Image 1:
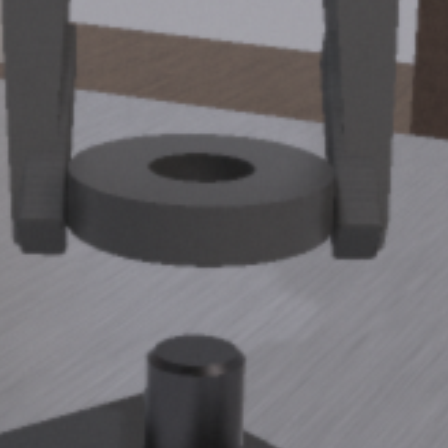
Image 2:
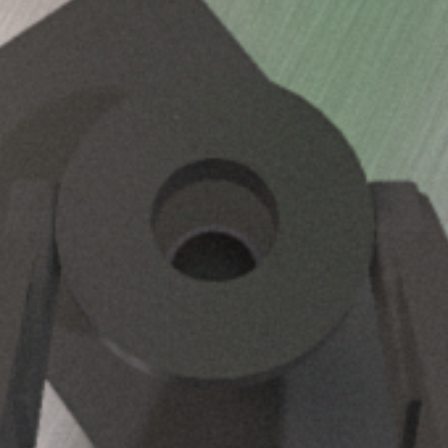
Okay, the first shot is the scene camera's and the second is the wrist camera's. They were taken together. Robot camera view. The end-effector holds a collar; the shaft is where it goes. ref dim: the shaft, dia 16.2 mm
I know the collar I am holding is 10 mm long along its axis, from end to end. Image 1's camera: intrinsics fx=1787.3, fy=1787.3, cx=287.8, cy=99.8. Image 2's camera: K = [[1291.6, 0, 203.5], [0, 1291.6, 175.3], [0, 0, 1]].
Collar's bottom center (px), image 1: (200, 224)
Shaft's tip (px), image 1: (196, 349)
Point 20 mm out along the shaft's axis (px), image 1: (199, 232)
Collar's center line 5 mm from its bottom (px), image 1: (201, 194)
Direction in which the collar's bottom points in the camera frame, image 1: [-0.04, 0.97, 0.23]
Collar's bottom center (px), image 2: (214, 238)
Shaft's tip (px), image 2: (213, 273)
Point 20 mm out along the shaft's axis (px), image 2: (214, 239)
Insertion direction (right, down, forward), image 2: [0.00, 0.31, 0.95]
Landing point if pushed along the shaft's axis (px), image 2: (213, 274)
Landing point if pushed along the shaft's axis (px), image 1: (196, 349)

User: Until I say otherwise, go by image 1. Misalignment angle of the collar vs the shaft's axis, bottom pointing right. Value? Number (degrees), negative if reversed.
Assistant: 0

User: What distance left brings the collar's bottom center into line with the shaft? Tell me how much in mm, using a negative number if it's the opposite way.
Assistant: 0.0

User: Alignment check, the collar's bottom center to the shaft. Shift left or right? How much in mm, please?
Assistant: 0.0 mm
